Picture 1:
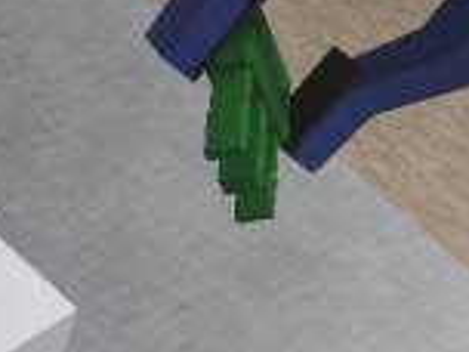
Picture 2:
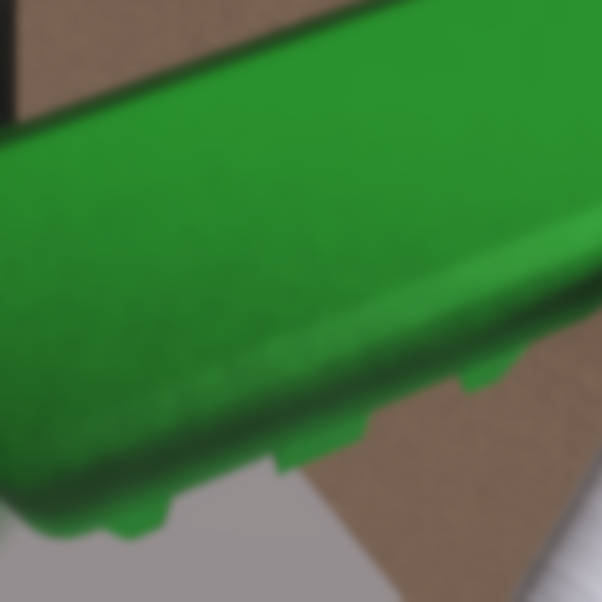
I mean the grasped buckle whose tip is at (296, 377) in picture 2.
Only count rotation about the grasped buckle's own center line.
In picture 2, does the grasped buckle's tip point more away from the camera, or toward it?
away

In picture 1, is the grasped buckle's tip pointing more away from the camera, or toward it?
toward

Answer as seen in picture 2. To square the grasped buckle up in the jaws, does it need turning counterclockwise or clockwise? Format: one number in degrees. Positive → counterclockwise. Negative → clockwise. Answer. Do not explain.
-25
